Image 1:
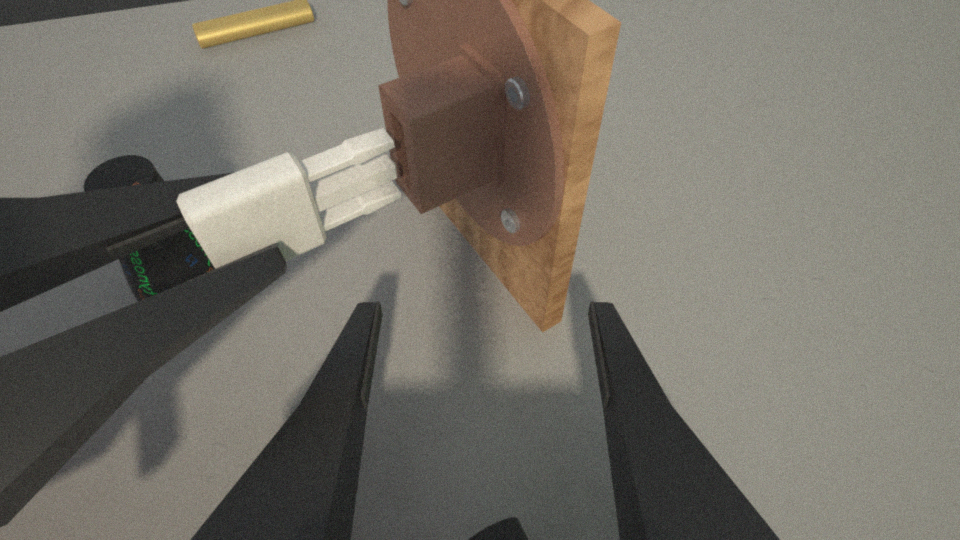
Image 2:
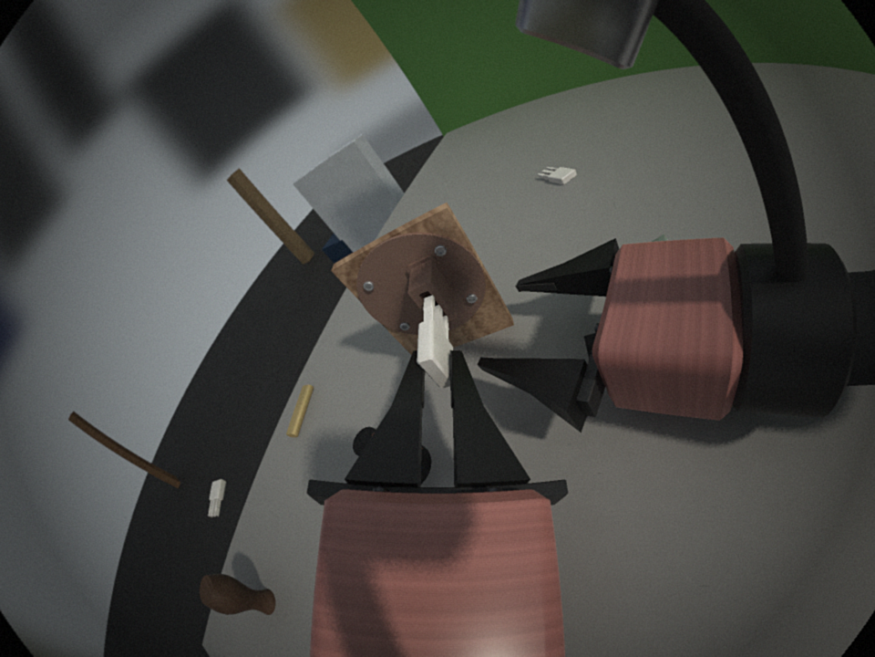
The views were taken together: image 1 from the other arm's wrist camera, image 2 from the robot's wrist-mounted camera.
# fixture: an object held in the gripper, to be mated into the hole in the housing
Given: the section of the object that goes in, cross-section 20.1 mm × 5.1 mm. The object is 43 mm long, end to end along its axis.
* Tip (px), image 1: [392, 164]
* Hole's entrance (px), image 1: [401, 153]
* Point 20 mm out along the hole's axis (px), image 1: [320, 187]
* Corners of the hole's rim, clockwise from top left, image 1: [389, 109], [402, 124], [411, 193], [400, 178]
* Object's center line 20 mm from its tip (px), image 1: [309, 199]
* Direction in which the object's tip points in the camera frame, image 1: [0.84, -0.43, 0.33]
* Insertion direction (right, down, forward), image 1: [0.84, -0.43, 0.33]
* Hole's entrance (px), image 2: [433, 305]
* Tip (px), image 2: [436, 308]
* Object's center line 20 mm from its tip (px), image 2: [436, 336]
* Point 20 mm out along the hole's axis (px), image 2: [432, 332]
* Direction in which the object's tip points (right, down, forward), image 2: [-0.01, -0.72, 0.70]
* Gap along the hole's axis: 0.0034 m
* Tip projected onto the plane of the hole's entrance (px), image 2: [436, 304]
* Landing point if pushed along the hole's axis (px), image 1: [405, 158]

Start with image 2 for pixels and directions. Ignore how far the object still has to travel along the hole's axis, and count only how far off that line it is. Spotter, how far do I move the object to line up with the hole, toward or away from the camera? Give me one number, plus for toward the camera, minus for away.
-1.1 mm

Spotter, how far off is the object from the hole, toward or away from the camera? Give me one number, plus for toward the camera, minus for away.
+1.1 mm

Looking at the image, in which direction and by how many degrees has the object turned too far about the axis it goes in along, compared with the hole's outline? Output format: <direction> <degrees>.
clockwise 3

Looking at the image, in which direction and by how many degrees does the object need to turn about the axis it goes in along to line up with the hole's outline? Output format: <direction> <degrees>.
counterclockwise 3

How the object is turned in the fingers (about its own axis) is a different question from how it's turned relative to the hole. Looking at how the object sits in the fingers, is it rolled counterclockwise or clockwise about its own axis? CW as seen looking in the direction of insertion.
Counterclockwise

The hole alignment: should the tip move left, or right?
Left

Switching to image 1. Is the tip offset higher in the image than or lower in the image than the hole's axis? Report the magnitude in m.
0.0014 m lower

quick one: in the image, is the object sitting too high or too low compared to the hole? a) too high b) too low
b
